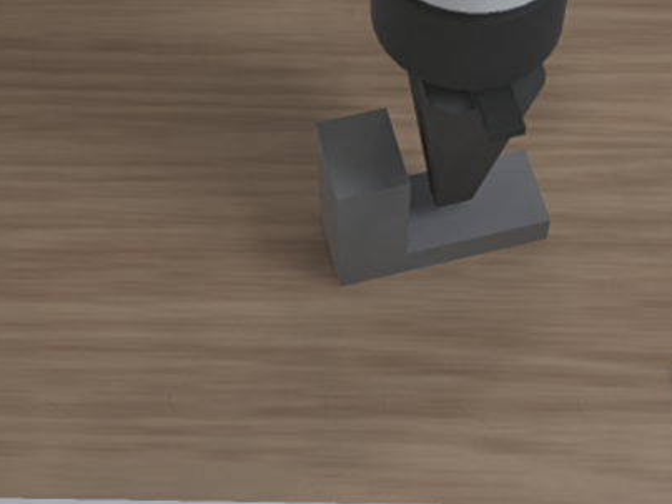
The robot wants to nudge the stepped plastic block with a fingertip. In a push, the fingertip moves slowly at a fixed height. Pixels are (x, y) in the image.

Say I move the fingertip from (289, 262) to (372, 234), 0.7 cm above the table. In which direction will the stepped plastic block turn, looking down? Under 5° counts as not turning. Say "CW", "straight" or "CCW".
straight
